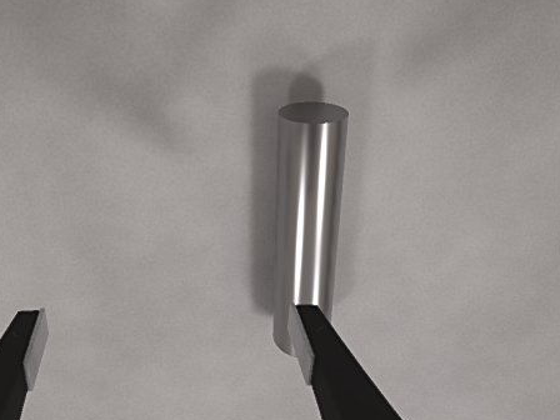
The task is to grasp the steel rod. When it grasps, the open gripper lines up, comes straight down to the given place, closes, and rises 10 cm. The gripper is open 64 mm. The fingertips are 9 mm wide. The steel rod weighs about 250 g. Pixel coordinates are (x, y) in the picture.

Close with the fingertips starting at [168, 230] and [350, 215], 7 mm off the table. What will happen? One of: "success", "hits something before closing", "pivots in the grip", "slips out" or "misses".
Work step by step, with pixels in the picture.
Way in: clear.
The fingers overlap it by 14 mm from their tips.
Width at the pads: 21 mm
Once gripped, the pads press on it about 5° from head-on.
Weight: about 250 g
Center of mass: [306, 236], 5 mm horizontally from the middle of where it's gripped
The pads can hold that.
Answer: success
